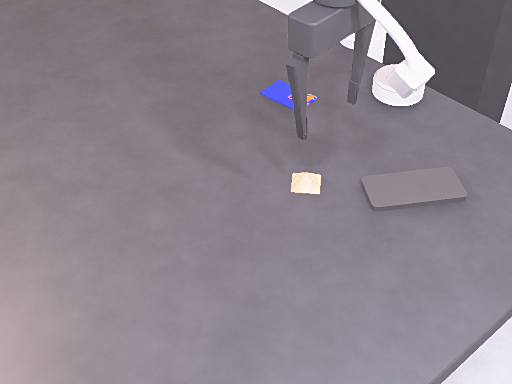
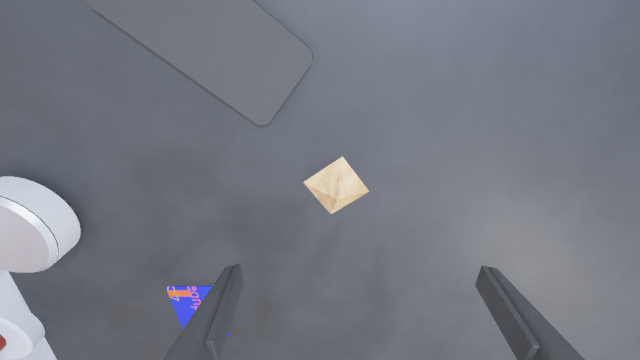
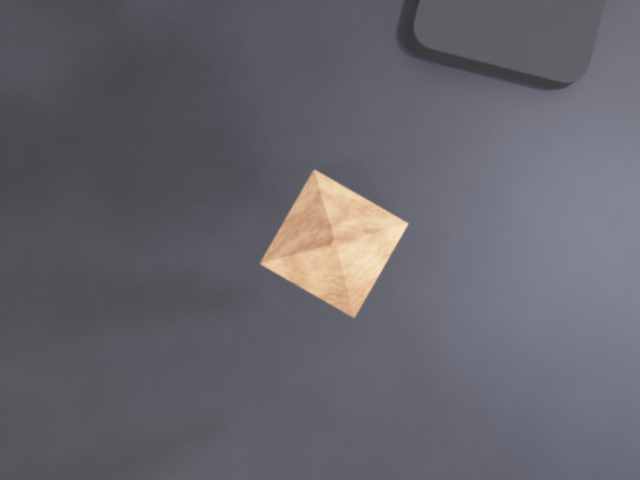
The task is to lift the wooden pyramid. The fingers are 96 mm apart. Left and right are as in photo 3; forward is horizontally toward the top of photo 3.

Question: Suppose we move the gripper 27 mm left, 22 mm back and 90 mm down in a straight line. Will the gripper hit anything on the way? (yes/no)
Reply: no
